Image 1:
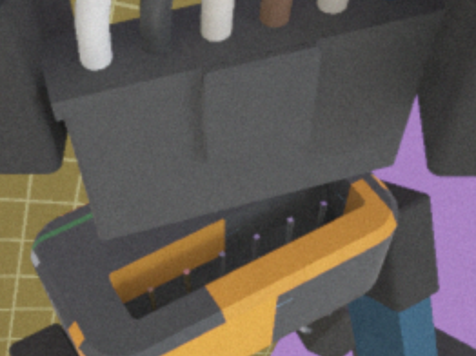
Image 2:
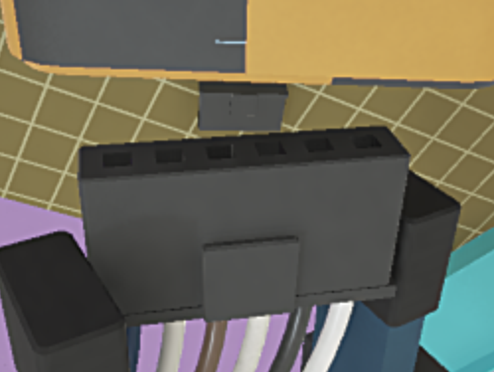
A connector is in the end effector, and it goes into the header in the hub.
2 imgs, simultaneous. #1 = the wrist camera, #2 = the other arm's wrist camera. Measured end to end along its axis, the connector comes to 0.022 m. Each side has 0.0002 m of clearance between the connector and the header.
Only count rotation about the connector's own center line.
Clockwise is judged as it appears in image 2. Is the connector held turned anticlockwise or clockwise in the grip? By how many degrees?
19° clockwise
